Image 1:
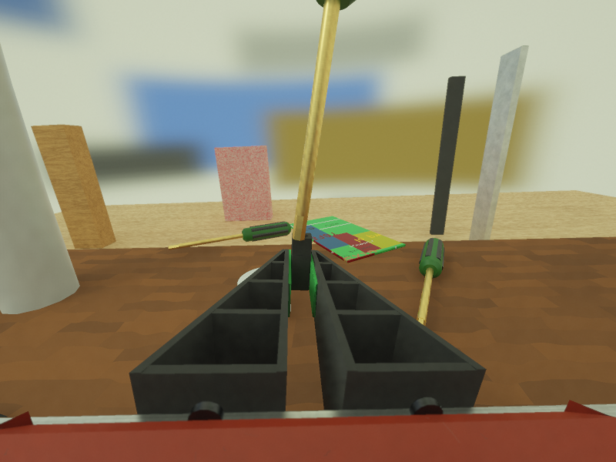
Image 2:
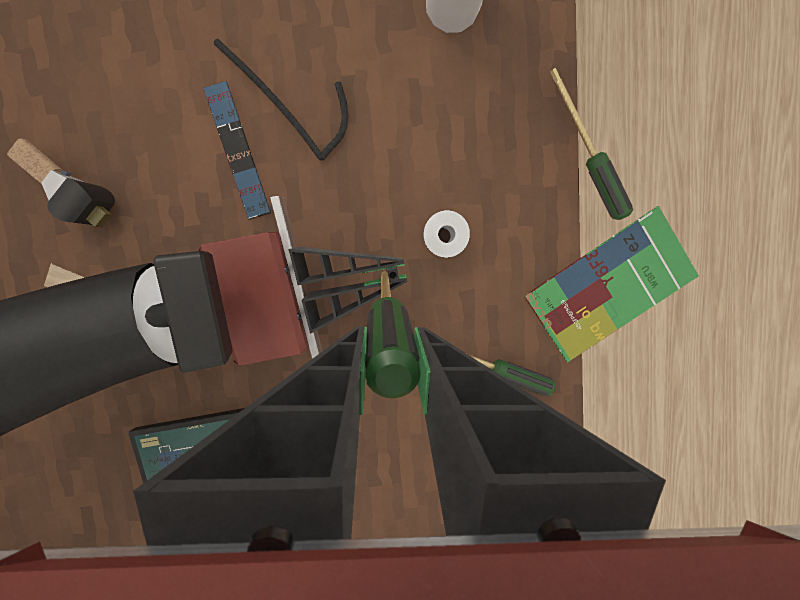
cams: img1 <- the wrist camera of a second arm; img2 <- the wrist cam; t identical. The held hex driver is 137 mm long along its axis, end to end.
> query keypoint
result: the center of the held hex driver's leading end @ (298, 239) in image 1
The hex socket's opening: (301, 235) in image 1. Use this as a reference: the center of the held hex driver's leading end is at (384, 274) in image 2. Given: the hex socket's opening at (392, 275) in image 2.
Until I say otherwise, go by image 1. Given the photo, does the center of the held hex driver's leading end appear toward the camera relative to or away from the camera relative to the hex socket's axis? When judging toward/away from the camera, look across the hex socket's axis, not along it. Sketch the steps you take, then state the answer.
Tip at (298, 239), hex socket at (301, 235)
Gap along the axis ≈ 0.3 mm
Pushed straight in, it lands at (298, 239)
Its miss has a component of 4.6 px toward the camera
Scale that way ≈ 0.8 px/mm
Offset = 4.6 / 0.8 = 5.7 mm
Answer: toward
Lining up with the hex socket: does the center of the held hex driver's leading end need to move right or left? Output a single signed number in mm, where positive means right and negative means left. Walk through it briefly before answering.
Tip at (298, 239), hex socket at (301, 235)
Gap along the axis ≈ 0.3 mm
Pushed straight in, it lands at (298, 239)
Its miss has a component of 3.7 px left
Scale that way ≈ 2.47 px/mm
Offset = 3.7 / 2.47 = 1.5 mm
Answer: 1.5
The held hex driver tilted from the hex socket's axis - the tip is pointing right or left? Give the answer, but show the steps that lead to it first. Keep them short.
Tip at (298, 239)
50 mm back along its center line: (318, 100)
If it were straight, that would be at (304, 98)
The difference has a component of 13.8 px right
At about 2.97 px/mm, that's 13.8 / 2.97 = 4.6 mm
Its tail end leans asin(4.6 / 50) = 5° that way, so its tip points left
Answer: left
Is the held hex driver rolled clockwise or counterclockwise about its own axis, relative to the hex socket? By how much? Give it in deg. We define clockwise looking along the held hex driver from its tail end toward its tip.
Unclear from this view: probably between 18° clockwise and 14° counterclockwise. A closer look or another angle would help.
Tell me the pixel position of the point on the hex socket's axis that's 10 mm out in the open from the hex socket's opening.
(303, 212)
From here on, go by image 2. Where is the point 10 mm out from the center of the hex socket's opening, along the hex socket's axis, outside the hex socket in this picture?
(393, 277)
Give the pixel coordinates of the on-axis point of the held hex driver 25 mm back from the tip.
(385, 283)
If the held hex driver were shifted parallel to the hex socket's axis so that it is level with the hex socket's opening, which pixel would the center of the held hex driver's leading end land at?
(384, 274)
